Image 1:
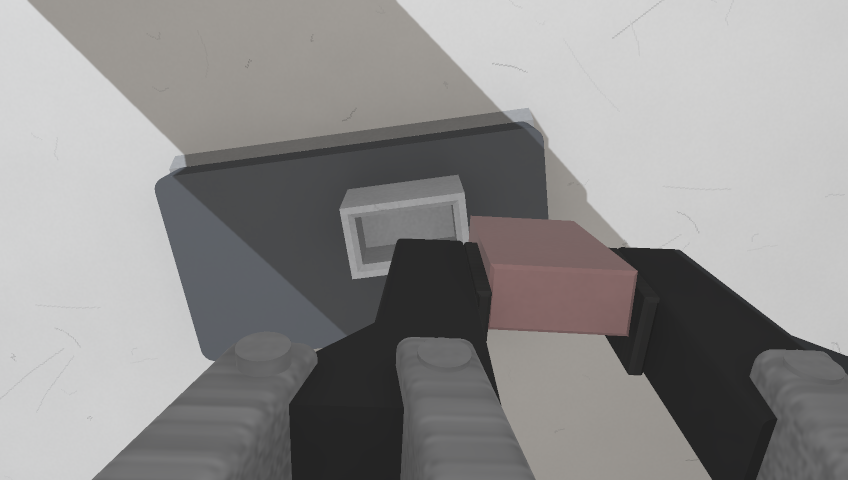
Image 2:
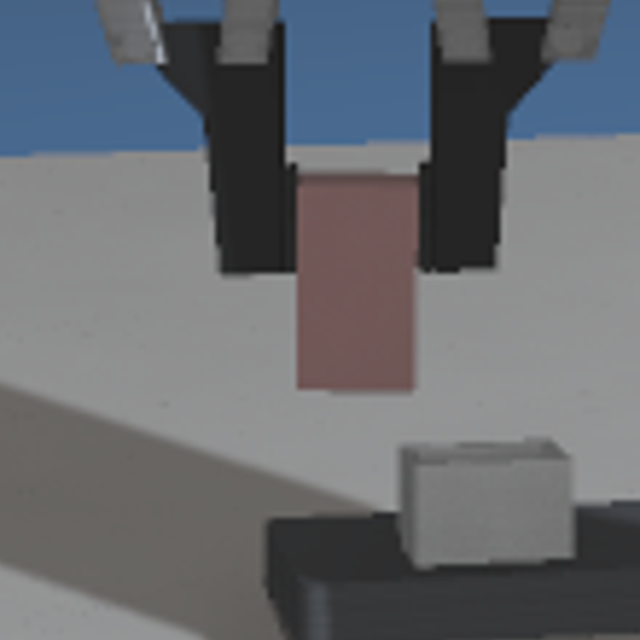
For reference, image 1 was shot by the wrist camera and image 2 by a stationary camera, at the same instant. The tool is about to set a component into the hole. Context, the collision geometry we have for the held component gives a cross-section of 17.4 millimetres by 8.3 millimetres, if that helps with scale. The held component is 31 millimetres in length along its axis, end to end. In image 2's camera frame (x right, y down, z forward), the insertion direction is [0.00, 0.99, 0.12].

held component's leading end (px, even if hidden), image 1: (519, 241)
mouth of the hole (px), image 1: (407, 236)
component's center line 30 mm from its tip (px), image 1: (558, 297)
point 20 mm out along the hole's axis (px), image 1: (406, 277)
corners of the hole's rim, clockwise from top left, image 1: (354, 219), (453, 206), (458, 254), (362, 266)
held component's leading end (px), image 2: (355, 384)
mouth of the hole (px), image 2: (485, 452)
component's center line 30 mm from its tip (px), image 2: (359, 187)
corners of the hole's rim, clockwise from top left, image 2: (417, 448), (539, 443), (553, 455), (428, 461)
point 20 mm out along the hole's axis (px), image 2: (484, 320)
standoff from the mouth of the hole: 11.1 mm
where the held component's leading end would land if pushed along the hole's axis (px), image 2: (356, 458)
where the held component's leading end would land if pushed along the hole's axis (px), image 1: (509, 222)
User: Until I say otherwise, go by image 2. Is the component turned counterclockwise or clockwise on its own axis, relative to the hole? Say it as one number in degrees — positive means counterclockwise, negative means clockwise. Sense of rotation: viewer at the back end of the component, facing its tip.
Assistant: -10
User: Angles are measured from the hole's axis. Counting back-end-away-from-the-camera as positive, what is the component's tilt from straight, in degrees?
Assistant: -6 degrees
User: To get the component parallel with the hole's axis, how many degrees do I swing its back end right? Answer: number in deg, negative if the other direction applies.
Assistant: -1
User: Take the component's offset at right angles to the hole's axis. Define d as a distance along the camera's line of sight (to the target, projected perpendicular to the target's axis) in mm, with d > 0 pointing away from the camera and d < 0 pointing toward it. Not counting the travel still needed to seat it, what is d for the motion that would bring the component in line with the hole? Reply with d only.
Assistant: 3.6
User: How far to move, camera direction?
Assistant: 3.6 mm away from the camera.
